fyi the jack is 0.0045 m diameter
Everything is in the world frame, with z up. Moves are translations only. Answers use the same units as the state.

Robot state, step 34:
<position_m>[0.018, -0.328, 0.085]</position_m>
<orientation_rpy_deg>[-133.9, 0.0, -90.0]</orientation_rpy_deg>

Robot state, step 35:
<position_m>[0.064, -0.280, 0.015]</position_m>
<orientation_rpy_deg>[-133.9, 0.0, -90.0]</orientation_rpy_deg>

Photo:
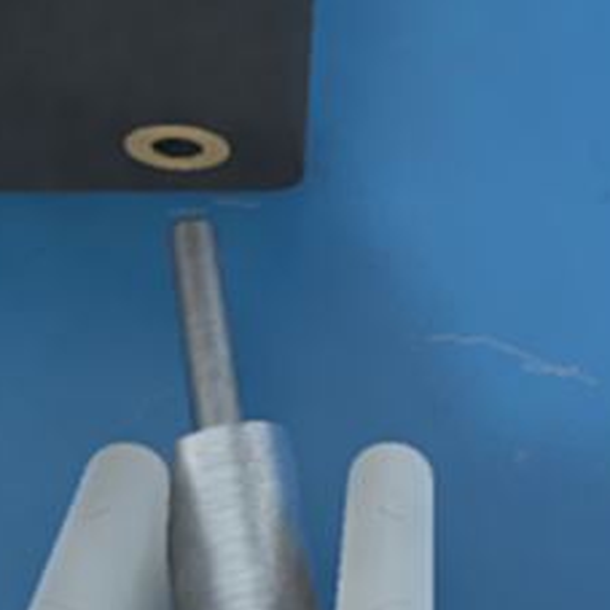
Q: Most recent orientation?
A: [-133.9, 0.0, -90.0]
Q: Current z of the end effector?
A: 0.015 m
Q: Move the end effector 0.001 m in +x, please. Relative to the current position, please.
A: [0.001, 0.000, 0.000]
